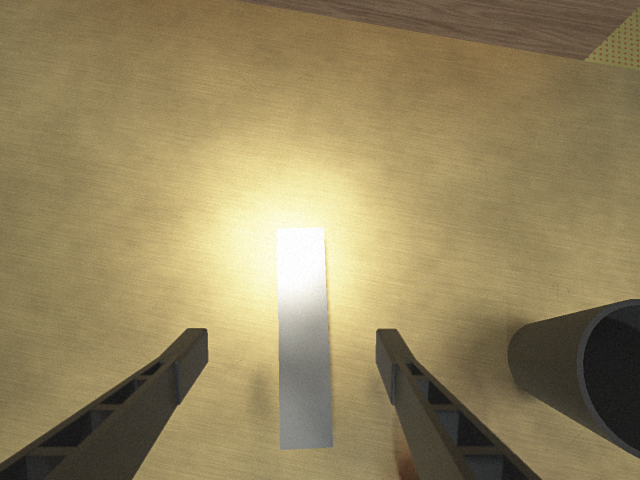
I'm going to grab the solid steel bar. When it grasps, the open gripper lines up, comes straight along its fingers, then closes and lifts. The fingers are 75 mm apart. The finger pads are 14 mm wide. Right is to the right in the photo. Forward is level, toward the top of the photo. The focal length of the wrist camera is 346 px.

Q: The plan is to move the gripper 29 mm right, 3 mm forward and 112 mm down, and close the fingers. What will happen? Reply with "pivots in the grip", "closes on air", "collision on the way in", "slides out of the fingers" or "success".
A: collision on the way in

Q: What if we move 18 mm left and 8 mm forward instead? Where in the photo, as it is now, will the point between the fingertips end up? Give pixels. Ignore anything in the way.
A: (253, 327)

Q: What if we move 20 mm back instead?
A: (291, 392)

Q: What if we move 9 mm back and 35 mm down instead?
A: (296, 358)

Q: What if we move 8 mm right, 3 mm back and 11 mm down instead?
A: (310, 349)

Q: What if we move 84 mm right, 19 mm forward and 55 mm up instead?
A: (553, 291)

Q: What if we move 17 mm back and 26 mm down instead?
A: (294, 376)

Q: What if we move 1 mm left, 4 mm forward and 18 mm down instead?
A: (291, 335)

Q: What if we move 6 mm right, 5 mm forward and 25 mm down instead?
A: (307, 332)
